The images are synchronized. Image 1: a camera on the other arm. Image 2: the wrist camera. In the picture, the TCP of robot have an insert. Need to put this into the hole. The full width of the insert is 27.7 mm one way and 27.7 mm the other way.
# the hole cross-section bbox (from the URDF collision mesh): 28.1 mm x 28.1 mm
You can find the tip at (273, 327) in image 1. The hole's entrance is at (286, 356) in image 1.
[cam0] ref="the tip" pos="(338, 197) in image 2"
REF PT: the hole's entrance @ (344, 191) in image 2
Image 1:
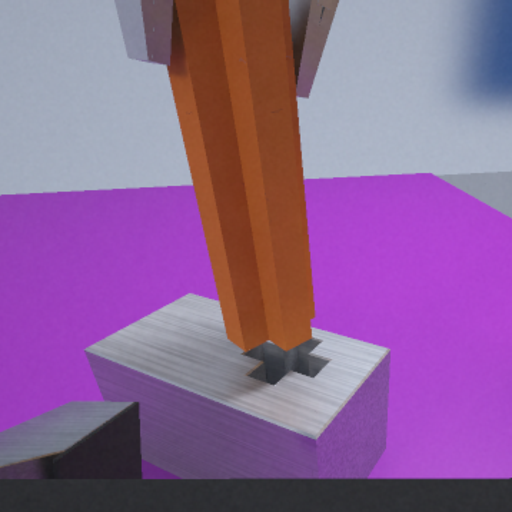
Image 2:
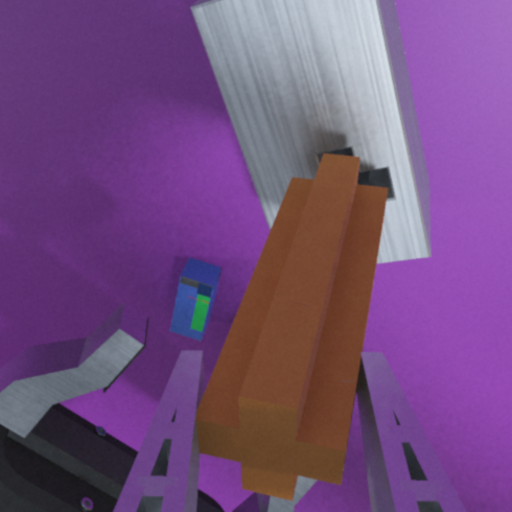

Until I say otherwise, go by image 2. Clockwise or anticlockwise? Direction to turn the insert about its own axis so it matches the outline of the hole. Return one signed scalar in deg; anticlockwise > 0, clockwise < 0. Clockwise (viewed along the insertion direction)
+18
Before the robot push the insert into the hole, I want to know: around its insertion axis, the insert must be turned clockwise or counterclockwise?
Counterclockwise
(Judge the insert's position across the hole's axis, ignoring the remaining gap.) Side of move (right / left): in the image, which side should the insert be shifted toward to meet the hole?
Right
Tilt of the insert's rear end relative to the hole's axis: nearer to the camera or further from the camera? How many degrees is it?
1° further
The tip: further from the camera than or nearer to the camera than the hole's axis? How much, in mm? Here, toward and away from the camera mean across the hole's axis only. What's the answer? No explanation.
3.7 mm nearer
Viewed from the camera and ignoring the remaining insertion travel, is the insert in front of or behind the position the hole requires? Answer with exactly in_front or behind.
in_front
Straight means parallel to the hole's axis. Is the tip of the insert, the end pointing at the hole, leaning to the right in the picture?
Yes
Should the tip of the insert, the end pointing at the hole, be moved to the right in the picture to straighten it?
No
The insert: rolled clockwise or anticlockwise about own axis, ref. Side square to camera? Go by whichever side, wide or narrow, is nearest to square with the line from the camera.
Anticlockwise
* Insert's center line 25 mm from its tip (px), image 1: (262, 256)
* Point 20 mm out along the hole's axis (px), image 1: (280, 304)
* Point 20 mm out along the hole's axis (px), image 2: (338, 227)
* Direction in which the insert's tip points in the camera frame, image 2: [0.27, -0.59, 0.76]
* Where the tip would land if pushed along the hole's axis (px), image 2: (341, 180)
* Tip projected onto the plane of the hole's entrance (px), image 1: (276, 353)
